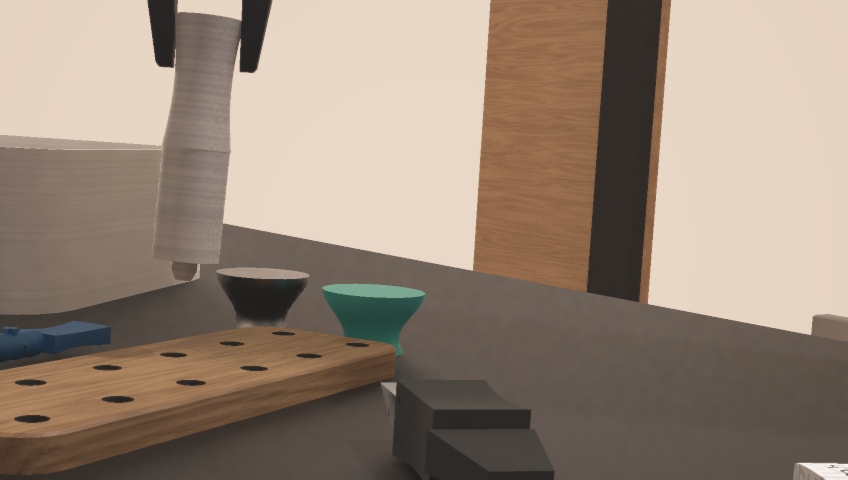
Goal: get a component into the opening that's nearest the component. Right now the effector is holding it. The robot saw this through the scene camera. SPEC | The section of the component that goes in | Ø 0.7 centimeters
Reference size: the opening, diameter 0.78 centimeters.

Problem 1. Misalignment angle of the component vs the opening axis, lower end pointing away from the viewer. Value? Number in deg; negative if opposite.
-2
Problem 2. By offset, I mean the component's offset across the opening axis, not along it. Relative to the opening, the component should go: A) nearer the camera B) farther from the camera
B
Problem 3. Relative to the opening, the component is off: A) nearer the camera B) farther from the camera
A
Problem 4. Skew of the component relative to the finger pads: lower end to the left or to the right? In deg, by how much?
Left, 3°
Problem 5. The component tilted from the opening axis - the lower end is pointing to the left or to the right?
Left
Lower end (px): [183, 279]
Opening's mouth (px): [173, 354]
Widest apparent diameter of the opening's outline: 27 px
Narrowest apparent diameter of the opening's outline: 5 px
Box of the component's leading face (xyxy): [175, 278, 191, 280]
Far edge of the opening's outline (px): [173, 352]
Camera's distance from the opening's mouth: 38.7 cm
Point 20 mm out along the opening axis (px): [176, 286]
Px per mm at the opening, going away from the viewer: 0.6
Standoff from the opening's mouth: 22.4 mm
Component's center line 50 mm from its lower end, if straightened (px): [191, 103]
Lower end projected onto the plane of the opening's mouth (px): [179, 357]
